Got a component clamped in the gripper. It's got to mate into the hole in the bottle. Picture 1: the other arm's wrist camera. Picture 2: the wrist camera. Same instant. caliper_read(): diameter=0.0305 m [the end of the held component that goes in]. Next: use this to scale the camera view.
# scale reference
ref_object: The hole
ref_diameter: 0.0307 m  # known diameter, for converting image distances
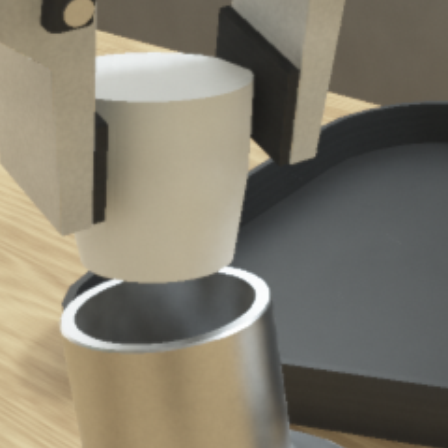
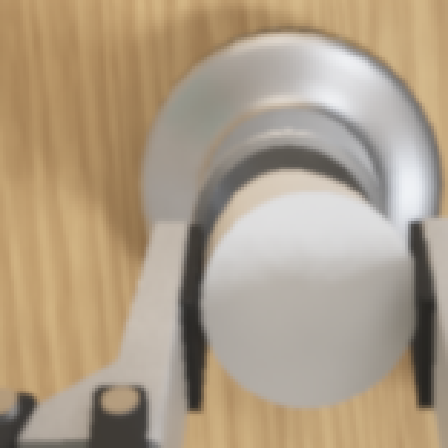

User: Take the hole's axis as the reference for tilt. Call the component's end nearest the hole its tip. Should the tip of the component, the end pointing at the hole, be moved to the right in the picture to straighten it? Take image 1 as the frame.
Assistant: Yes

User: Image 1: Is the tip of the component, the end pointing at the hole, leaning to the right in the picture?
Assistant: No
